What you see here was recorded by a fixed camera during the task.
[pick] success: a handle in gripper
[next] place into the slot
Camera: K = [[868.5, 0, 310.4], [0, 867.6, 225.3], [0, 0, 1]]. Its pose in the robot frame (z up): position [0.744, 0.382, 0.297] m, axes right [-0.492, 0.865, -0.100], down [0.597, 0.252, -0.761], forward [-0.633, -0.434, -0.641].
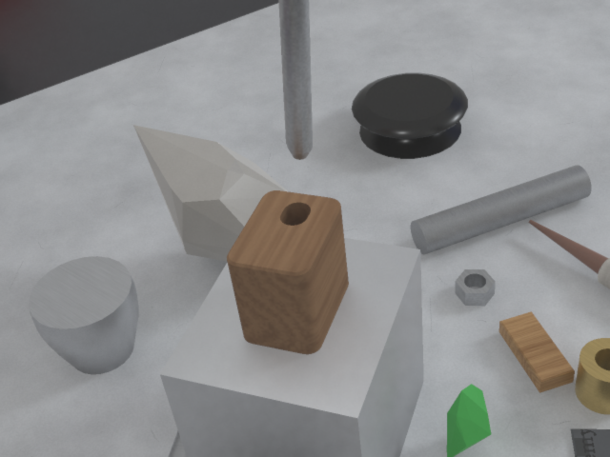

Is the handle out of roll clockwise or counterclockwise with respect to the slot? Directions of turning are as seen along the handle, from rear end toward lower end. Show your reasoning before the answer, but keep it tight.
Across its lower end, its midline runs from [292, 154] to [306, 152]
Matched to the slot, that would run from [292, 152] to [306, 155]
So it's rolled about 32° counterclockwise
So: counterclockwise
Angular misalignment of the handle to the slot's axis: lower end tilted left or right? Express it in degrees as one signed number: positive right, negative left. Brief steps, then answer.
Lower end at [299, 153]
50 mm back along its center line: [294, 12]
If it were straight, that would be at [280, 11]
The difference has a component of 13.1 px right
At about 3.51 px/mm, that's 13.1 / 3.51 = 3.7 mm
Its rear end leans asin(3.7 / 50) = 4° that way, so its lower end points left
So: -4
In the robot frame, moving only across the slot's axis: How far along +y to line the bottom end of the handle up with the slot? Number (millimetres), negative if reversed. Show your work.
Move right ≈ -4.1 mm, along [-0.58, 0.82, 0.00]
Move to the far side ≈ -3.5 mm, along [-0.82, -0.58, 0.00]
y: -4.1 × 0.82 + -3.5 × -0.58 = -1.3 mm
So: -1.3
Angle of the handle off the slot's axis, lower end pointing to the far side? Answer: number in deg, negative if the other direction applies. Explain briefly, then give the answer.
Lower end at [299, 153]
50 mm back along its center line: [294, 12]
If it were straight, that would be at [280, 11]
The difference has a component of 2.9 px to the near side
At about 1.58 px/mm, that's 2.9 / 1.58 = 1.8 mm
Its rear end leans asin(1.8 / 50) = 2° that way, so its lower end points to the far side
So: +2
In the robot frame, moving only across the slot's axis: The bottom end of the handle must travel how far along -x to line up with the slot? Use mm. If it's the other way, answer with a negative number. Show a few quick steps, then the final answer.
Move right ≈ -4.1 mm, along [-0.58, 0.82, 0.00]
Move to the far side ≈ -3.5 mm, along [-0.82, -0.58, 0.00]
x: -4.1 × -0.58 + -3.5 × -0.82 = 5.2 mm
So: -5.2
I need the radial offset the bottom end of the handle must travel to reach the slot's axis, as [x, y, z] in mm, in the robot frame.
[5.2, -1.3, 0.0]
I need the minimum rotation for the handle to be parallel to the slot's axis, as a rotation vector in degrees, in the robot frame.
[5, 1, 0]
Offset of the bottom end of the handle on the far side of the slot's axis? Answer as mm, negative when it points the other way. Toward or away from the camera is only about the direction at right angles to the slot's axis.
+3.5
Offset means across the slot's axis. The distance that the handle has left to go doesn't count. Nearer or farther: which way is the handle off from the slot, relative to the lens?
Farther
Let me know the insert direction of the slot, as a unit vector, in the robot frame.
[0.00, 0.00, -1.00]
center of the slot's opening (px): [295, 213]
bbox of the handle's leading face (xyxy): [291, 147, 307, 159]
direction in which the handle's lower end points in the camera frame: [0.02, 0.75, 0.67]
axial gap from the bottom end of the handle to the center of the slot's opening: 21.7 mm
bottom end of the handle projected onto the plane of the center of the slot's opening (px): [306, 205]
